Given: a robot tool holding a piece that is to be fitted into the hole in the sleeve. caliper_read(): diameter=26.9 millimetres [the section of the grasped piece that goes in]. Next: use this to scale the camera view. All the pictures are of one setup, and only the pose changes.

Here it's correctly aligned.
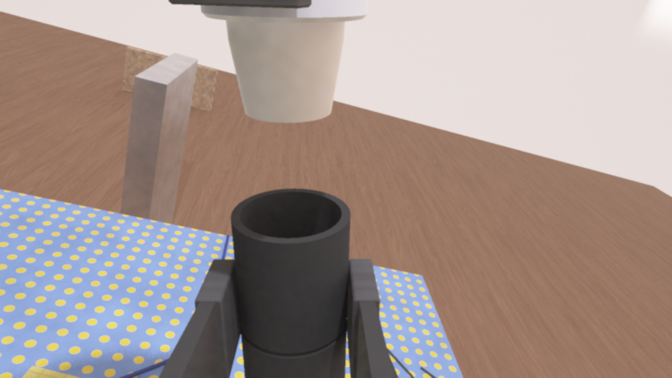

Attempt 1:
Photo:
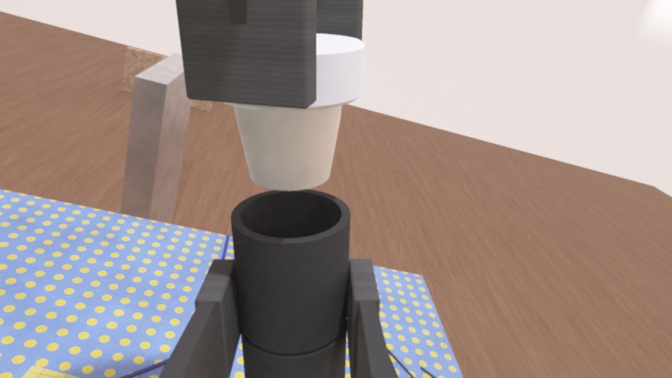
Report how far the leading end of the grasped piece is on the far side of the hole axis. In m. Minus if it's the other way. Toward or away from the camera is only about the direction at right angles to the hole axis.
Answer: 0.003

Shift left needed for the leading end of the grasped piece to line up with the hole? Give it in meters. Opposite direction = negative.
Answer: 0.000

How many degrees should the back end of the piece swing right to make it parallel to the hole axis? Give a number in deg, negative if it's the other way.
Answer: 0.0
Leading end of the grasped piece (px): [290, 174]
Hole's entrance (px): [291, 212]

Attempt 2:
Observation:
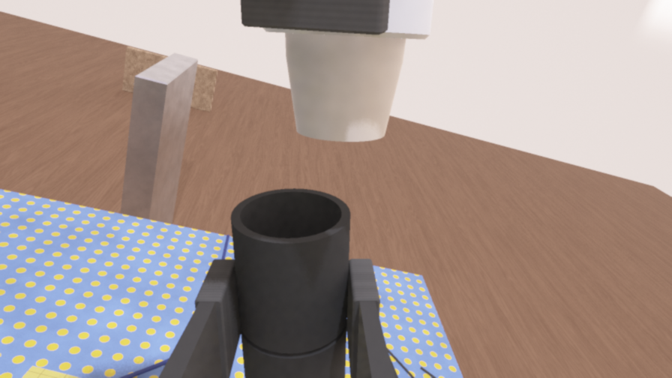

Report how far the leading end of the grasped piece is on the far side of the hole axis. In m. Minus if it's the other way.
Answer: -0.006

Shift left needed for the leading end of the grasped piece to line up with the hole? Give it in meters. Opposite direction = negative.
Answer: 0.013

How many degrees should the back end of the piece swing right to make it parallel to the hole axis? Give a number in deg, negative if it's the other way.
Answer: -1.9
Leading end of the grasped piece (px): [340, 131]
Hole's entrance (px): [291, 212]

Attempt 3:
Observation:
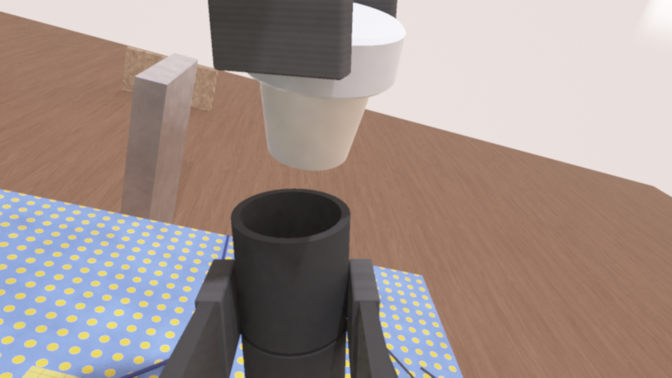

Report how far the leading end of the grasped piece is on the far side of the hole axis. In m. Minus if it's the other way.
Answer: 0.003

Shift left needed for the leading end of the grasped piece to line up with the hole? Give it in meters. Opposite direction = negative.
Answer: 0.005

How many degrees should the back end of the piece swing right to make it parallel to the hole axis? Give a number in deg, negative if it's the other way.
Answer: -6.3
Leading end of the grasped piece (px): [307, 149]
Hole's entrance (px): [291, 212]

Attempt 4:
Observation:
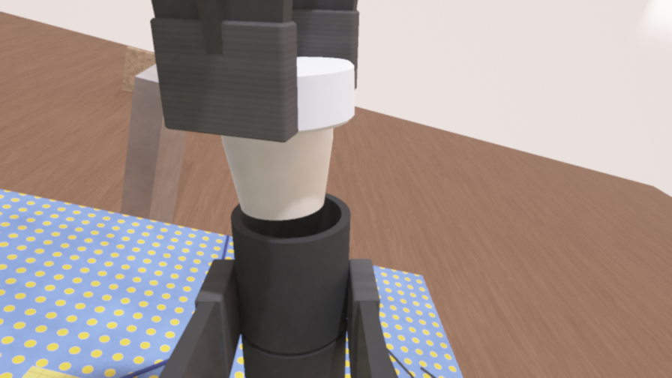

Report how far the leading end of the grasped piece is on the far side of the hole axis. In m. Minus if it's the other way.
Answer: -0.005

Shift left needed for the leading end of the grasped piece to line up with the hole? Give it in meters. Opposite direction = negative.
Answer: -0.002

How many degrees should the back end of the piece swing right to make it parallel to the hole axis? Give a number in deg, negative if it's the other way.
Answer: 1.8
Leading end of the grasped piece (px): [282, 203]
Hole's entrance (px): [291, 212]

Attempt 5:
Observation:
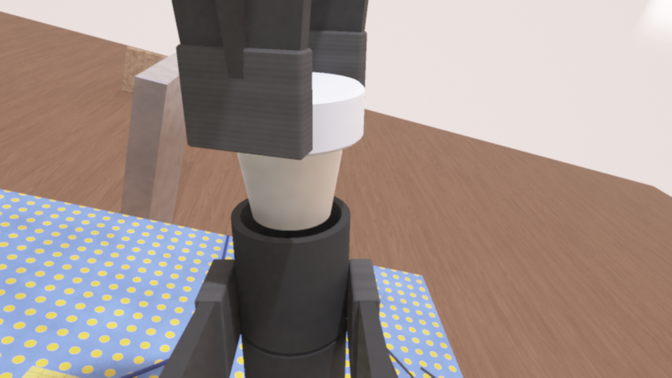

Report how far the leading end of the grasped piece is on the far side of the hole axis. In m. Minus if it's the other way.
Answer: 0.000

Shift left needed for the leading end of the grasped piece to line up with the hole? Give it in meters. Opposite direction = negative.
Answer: 0.000

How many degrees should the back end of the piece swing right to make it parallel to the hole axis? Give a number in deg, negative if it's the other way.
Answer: 0.0
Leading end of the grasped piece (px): [291, 211]
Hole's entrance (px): [291, 212]

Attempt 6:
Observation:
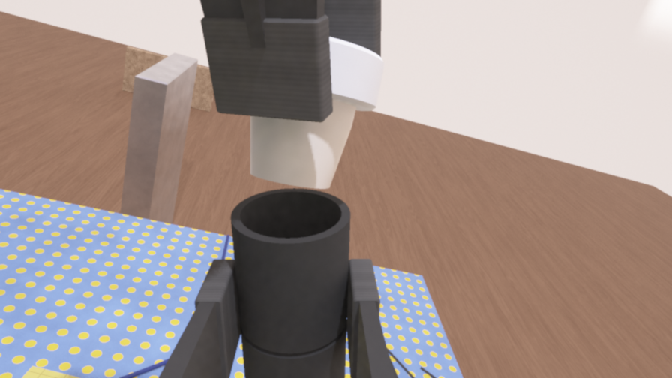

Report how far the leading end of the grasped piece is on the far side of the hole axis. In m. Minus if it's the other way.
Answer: 0.000

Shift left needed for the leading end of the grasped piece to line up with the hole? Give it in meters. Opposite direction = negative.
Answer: 0.000

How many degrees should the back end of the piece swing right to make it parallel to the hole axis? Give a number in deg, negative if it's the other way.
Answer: -11.5
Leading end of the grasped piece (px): [290, 180]
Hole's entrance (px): [291, 212]
